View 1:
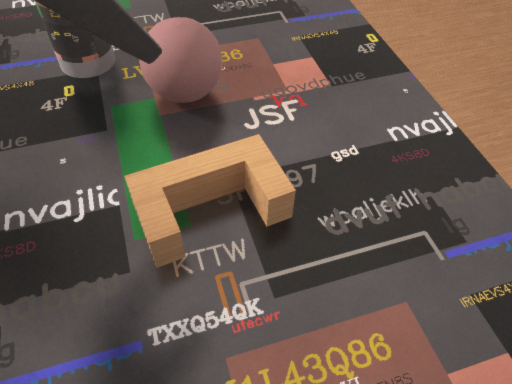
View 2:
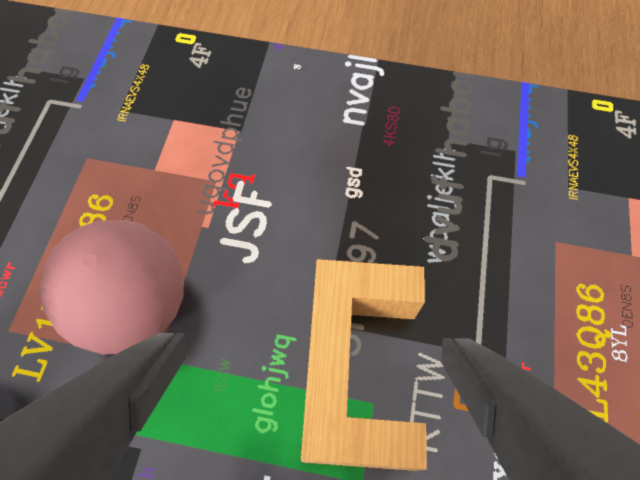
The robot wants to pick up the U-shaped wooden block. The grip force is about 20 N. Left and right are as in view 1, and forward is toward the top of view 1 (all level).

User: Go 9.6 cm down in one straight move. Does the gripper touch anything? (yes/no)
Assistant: no
